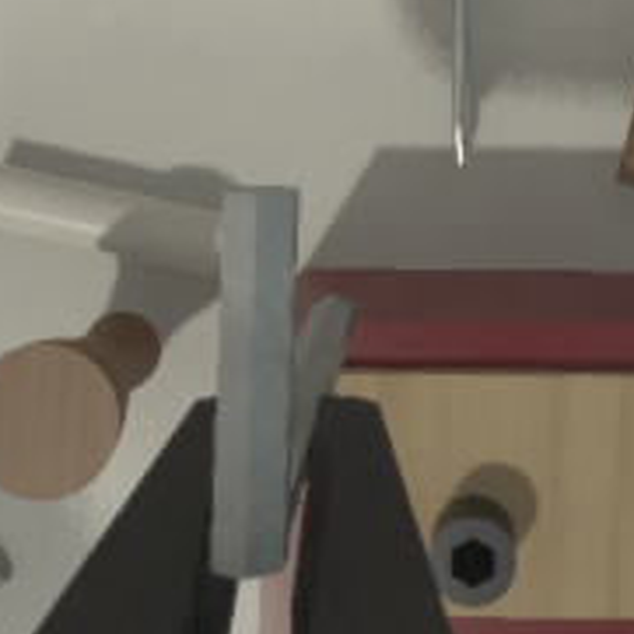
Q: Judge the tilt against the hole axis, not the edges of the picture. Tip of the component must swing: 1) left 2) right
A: 2
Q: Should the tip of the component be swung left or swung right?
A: It should be swung right.
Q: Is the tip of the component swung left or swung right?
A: It's swung left.
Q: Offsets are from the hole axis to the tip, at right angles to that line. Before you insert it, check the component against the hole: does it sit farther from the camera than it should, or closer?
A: Closer
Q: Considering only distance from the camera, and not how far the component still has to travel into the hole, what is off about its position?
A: It is too close to the camera
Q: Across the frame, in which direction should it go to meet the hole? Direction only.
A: right
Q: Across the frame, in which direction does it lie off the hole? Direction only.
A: left
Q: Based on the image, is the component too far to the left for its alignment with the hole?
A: Yes
